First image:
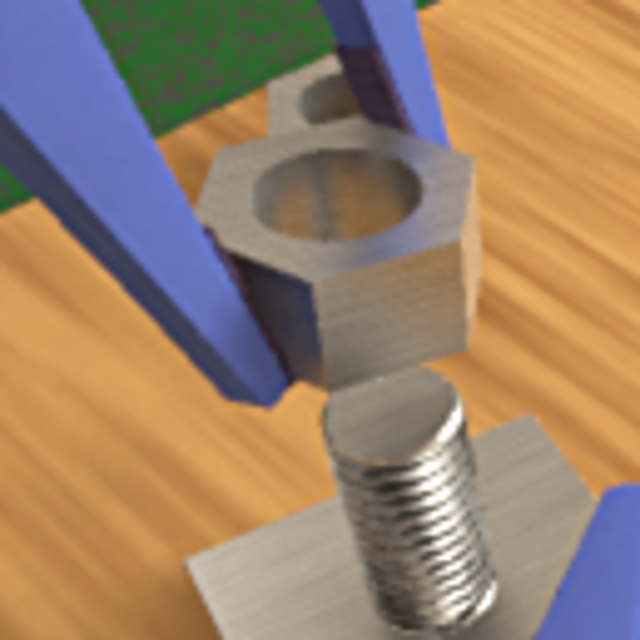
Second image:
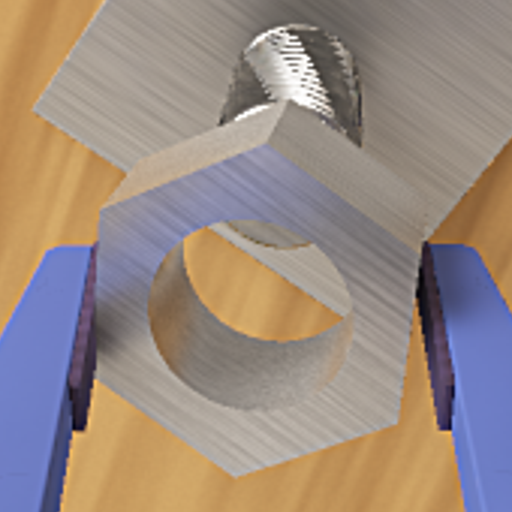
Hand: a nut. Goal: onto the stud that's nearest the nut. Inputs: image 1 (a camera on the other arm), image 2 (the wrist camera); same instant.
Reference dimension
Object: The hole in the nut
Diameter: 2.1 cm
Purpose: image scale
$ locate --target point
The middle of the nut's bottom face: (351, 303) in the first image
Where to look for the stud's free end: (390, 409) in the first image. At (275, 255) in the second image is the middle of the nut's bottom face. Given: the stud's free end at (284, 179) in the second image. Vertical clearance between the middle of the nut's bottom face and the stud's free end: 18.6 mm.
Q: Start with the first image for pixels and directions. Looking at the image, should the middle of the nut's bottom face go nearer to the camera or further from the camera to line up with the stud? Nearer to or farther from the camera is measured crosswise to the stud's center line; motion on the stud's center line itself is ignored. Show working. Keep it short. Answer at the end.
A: The first image: leading end at (351, 303), stud at (390, 409)
The second image: leading end at (275, 255), stud at (284, 179)
Let g be the gap along the axis, d the offset away from the first image's camera, and s the offset to the right in the first image
s ≈ -1.7 mm
In the first image it looks 14.5 mm out along the axis: 0.72 g + 0.69 d = 14.5
In the second image it looks 0.2 mm across the axis (right is positive): -0.67 d - 0.75 s = 0.2
Solving: g = 18.6 mm, d = 1.6 mm
So: nearer
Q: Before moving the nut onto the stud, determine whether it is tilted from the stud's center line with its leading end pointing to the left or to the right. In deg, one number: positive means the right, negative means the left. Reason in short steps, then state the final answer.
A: Leading end at (351, 303)
10 mm back along its center line: (343, 240)
If it were straight, that would be at (336, 243)
The difference has a component of 6.9 px to the right
At about 8.19 px/mm, that's 6.9 / 8.19 = 0.8 mm
Its rear end leans asin(0.8 / 10) = 5° that way, so its leading end points to the left
So: -5
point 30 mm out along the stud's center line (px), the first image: (350, 240)
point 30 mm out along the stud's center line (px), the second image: (270, 278)
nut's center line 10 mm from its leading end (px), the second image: (261, 290)
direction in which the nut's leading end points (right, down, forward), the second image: [0.16, -0.33, 0.93]
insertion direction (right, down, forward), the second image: [0.06, -0.35, 0.93]
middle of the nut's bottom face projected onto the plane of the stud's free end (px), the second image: (283, 196)
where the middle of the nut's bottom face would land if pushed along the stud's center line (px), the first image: (376, 404)
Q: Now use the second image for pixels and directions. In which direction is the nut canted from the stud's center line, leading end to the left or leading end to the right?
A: right
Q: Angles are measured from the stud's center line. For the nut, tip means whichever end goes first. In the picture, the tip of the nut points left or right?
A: right
